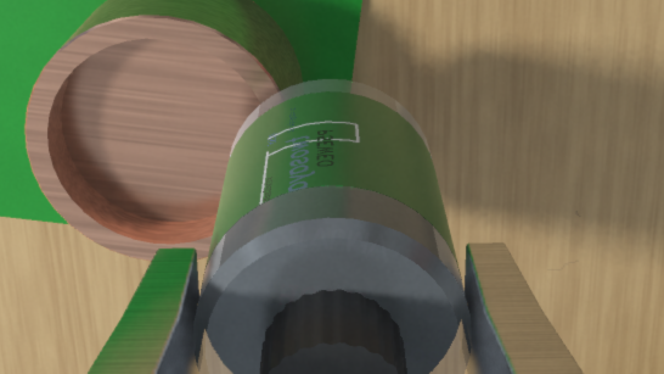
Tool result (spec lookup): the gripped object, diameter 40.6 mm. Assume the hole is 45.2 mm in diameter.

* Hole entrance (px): [159, 145]
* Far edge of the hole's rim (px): [136, 240]
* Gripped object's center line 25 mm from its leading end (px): [331, 233]
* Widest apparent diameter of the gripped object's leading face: 182 px
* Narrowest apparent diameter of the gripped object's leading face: 164 px
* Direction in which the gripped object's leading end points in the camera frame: [-0.02, -0.32, 0.95]

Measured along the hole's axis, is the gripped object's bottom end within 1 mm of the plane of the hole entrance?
Yes
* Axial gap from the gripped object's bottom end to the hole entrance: 0.9 mm
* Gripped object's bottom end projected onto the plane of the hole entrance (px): [330, 168]

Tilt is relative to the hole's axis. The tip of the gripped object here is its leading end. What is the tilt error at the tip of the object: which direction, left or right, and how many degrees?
Left, 2.2°

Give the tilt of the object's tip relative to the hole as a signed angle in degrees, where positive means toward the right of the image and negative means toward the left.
-2.2°
